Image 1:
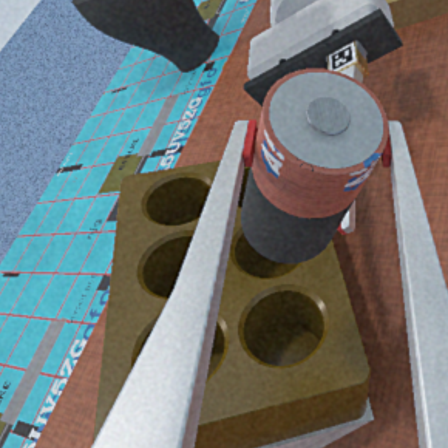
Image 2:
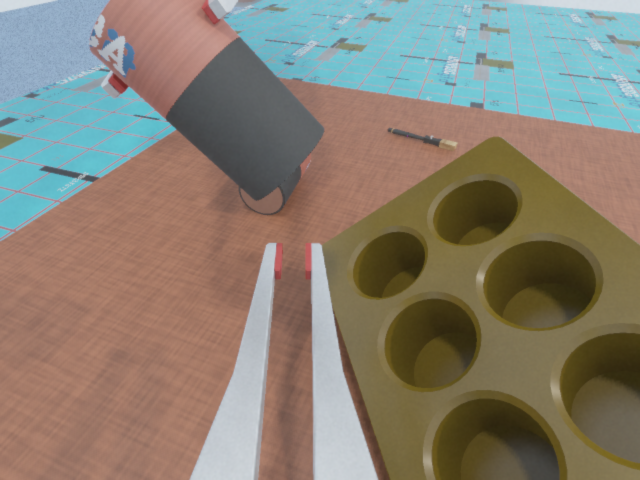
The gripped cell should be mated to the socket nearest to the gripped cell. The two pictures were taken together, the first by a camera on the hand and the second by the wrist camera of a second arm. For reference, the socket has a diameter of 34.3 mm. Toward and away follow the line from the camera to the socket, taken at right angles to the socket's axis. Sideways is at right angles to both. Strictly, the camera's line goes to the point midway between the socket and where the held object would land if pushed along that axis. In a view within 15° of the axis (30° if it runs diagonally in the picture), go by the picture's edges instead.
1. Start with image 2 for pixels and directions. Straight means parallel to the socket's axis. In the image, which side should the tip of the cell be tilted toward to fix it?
Left

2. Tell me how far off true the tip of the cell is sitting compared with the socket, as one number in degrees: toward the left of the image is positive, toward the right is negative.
-6°

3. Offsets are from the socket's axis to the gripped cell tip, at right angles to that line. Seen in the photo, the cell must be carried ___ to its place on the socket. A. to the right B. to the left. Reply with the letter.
A

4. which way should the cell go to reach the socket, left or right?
right

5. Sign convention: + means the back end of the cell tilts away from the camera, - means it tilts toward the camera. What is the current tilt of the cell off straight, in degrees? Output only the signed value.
+19

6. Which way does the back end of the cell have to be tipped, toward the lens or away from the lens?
Toward the lens
